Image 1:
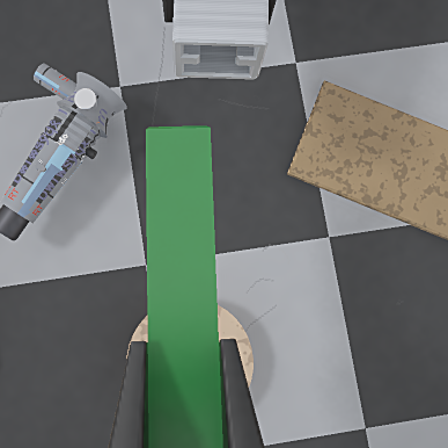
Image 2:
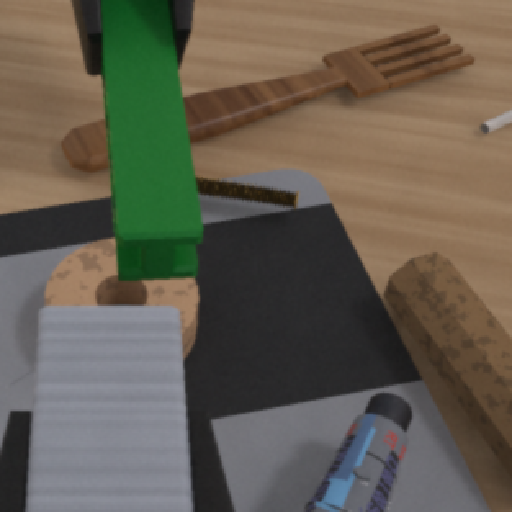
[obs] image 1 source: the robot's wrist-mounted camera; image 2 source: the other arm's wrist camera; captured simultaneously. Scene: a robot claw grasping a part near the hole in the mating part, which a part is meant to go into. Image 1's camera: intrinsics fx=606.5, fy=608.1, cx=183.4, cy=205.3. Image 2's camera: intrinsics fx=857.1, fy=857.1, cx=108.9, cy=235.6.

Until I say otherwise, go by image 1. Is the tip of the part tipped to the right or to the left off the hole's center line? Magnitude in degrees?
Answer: 4° left
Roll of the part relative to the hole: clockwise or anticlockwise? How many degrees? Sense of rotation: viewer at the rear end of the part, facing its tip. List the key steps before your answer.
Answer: Across its tip, its midline runs from [151, 137] to [205, 136]
Matched to the hole, that would run from [151, 137] to [205, 136]
So it's rolled about 0°
=> 0°
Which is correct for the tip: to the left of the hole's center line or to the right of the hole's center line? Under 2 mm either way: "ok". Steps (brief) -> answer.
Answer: Tip at [178, 136], hole at [218, 62]
Gap along the axis ≈ 13.1 mm
Pushed straight in, it lands at [181, 62]
Its miss has a component of 37.0 px to the left
Scale that way ≈ 5.87 px/mm
Offset = 37.0 / 5.87 = 6.3 mm
=> left
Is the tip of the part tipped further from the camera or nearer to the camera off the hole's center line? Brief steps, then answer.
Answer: If it were straight, the part would be seen about 74° from end-on
It's seen about 68° from end-on
Its rear end leans 74 - 68 = 6° nearer to the camera, so its tip points further from the camera
=> further
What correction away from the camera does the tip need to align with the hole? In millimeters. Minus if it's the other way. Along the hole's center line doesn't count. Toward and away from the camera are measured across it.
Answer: -0.7
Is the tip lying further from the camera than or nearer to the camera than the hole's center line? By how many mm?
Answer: 0.7 mm further
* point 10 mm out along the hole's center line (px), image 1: [216, 118]
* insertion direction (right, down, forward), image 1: [0.04, -0.98, 0.17]
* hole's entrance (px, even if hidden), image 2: [109, 343]
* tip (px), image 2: [159, 259]
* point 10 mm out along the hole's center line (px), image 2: [109, 275]
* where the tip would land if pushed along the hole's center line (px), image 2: [164, 347]
